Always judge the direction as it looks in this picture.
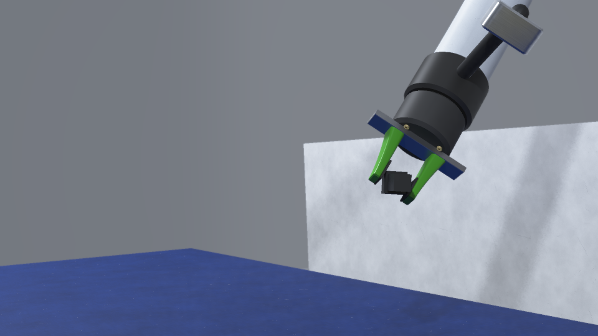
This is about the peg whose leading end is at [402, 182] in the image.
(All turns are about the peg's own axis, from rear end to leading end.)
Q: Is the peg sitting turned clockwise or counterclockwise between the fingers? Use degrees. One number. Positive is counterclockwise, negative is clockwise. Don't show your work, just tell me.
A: 30
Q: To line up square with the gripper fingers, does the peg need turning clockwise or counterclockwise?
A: Clockwise
